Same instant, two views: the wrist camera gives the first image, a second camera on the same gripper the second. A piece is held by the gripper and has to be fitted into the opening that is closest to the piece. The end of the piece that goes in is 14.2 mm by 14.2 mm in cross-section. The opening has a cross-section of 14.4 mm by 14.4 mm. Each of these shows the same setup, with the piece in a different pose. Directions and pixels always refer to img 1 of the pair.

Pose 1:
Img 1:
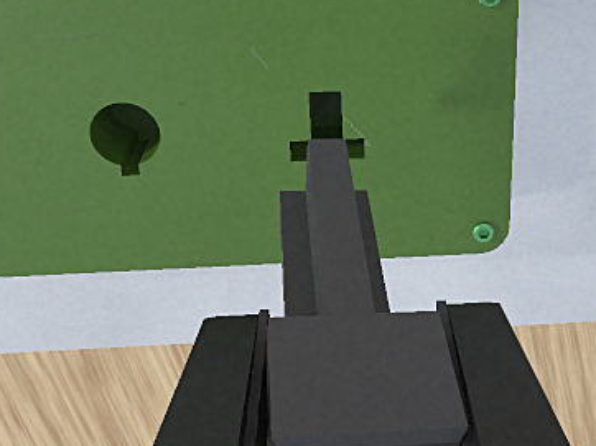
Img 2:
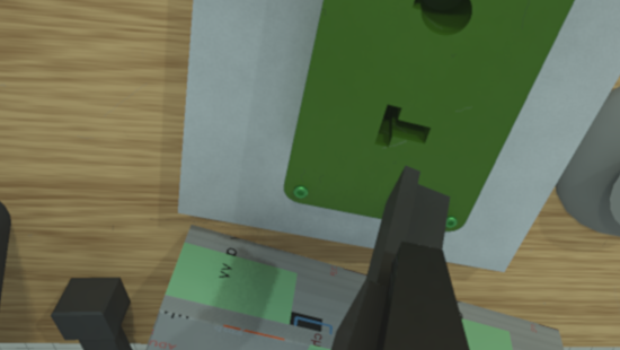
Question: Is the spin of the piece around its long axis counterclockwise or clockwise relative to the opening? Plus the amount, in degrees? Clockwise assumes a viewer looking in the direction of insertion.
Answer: Clockwise, 5 deg

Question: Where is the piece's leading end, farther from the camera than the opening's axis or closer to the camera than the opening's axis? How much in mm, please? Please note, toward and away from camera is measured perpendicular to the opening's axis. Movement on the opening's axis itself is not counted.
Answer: Closer, 3.9 mm

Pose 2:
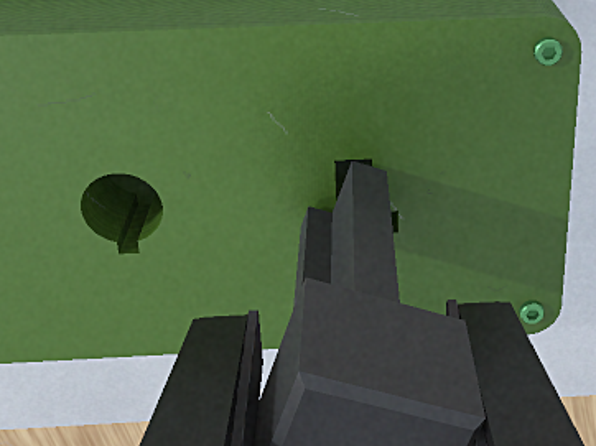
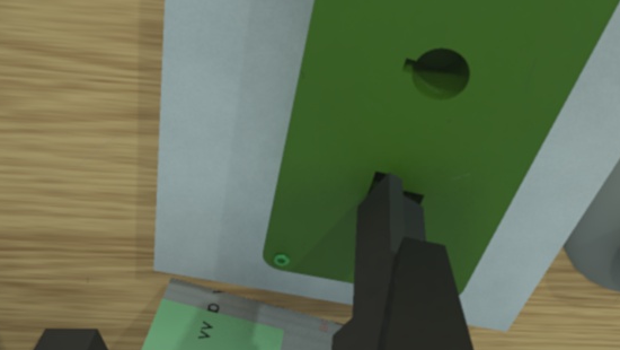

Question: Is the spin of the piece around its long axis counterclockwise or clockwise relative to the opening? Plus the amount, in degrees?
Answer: Clockwise, 21 deg

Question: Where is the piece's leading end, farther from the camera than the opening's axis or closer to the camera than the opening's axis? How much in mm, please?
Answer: 0.0 mm

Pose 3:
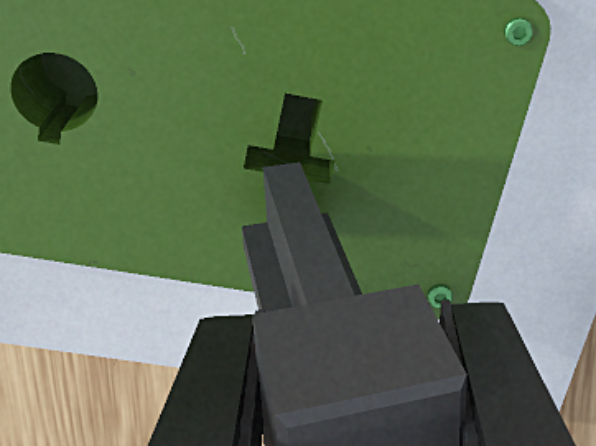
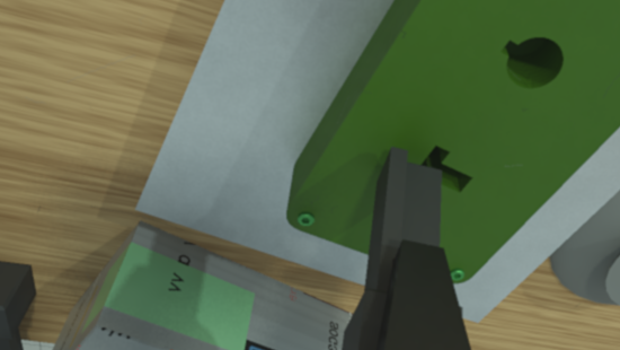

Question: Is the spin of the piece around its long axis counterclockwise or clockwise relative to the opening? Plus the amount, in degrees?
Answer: Counterclockwise, 14 deg

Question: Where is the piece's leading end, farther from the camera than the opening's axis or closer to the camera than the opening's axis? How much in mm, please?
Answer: Farther, 10.0 mm

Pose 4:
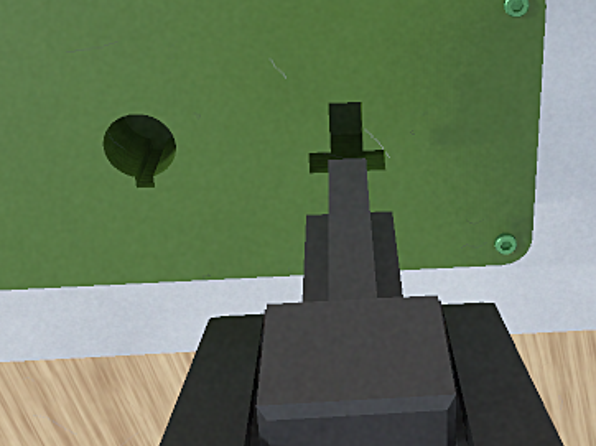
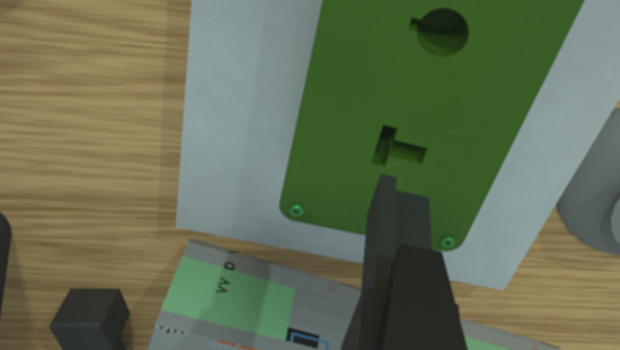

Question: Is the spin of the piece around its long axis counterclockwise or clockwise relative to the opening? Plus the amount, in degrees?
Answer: 0 deg

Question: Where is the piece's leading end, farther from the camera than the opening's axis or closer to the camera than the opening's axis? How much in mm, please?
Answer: 0.0 mm

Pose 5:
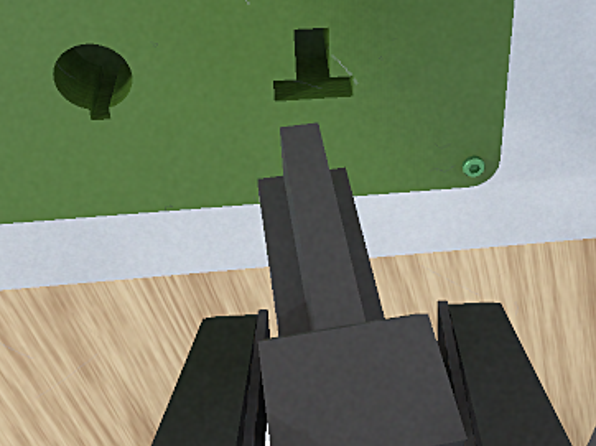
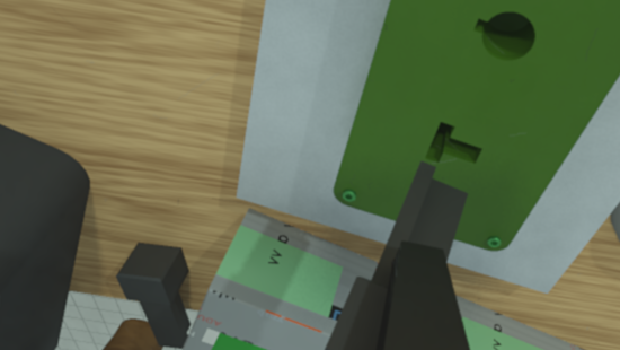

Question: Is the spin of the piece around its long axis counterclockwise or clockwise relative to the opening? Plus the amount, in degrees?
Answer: Counterclockwise, 1 deg

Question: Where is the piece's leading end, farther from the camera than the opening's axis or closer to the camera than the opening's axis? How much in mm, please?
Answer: Farther, 3.6 mm

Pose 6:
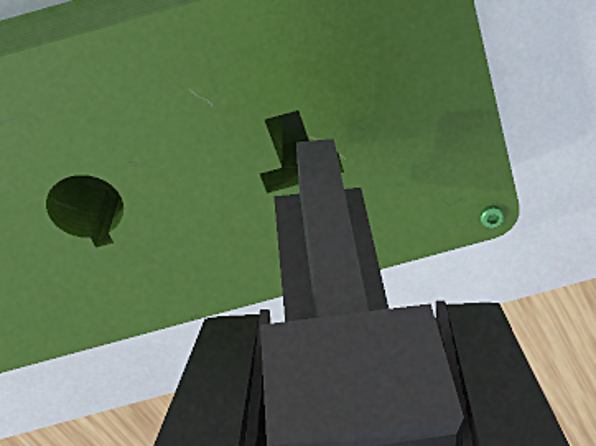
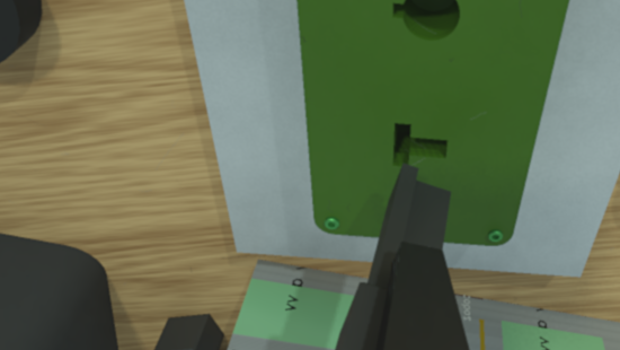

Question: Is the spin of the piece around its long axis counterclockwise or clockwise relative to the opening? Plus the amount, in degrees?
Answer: Clockwise, 14 deg

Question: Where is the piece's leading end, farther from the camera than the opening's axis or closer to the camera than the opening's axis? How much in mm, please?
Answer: Closer, 2.3 mm
